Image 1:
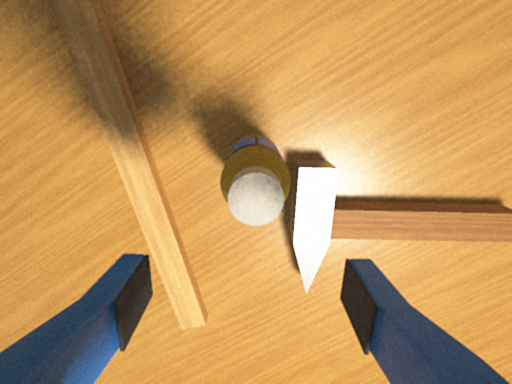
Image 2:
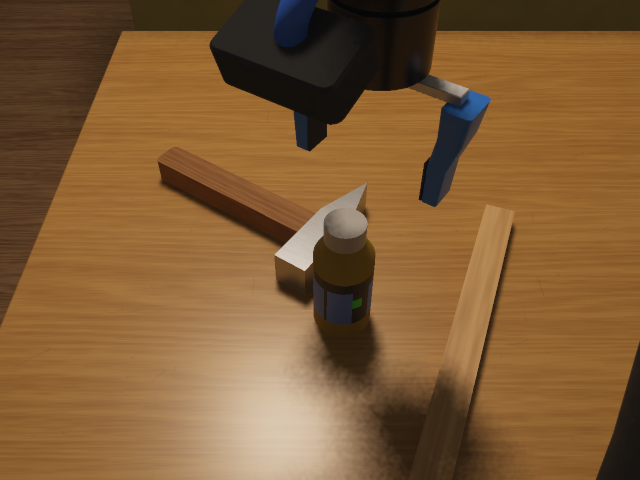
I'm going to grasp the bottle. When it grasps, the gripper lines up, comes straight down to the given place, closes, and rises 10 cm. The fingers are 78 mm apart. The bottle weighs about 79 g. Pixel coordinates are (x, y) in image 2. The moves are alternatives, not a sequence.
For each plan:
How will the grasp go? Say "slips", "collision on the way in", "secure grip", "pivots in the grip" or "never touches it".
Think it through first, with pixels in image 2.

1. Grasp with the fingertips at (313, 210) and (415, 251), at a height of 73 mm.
Way in: clear.
The fingers overlap it by 22 mm from their tips.
They meet a corner or a slope.
That's too steep for friction to hold.
Answer: slips

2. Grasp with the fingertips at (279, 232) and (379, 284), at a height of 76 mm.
Way in: clear.
The fingers overlap it by 19 mm from their tips.
They meet a corner or a slope.
That's too steep for friction to hold.
Answer: slips

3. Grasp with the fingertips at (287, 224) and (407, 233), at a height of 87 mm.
Way in: clear.
The fingers overlap it by 8 mm from their tips.
Width at the pads: 27 mm
Once gripped, the pads press on it head-on.
Weight: about 79 g
Center of mass: (343, 277), 3 mm horizontally from the middle of where it's gripped
The pads can hold that.
Answer: secure grip

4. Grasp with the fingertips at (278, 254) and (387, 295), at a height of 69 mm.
Way in: clear.
The fingers overlap it by 26 mm from their tips.
They meet a corner or a slope.
That's too steep for friction to hold.
Answer: slips

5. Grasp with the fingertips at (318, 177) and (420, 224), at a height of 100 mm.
Way in: clear.
Between the pads: nothing. They close 5 mm short of it.
Answer: never touches it

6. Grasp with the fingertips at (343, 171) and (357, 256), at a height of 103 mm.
Way in: clear.
Between the pads: nothing. They close 8 mm short of it.
Answer: never touches it
